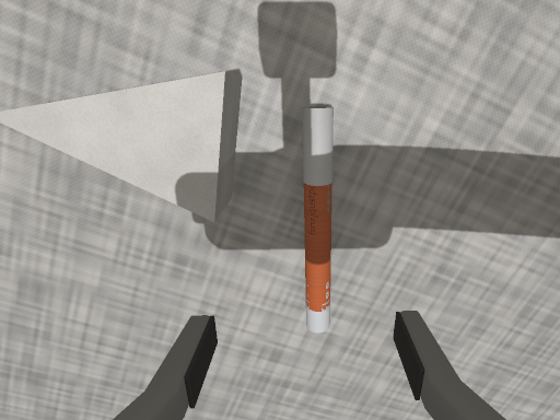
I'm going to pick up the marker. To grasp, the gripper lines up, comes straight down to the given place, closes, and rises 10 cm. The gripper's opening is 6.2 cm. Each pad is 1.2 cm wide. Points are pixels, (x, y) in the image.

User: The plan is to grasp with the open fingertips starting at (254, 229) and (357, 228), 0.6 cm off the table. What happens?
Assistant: It's held firmly, and lifts cleanly.
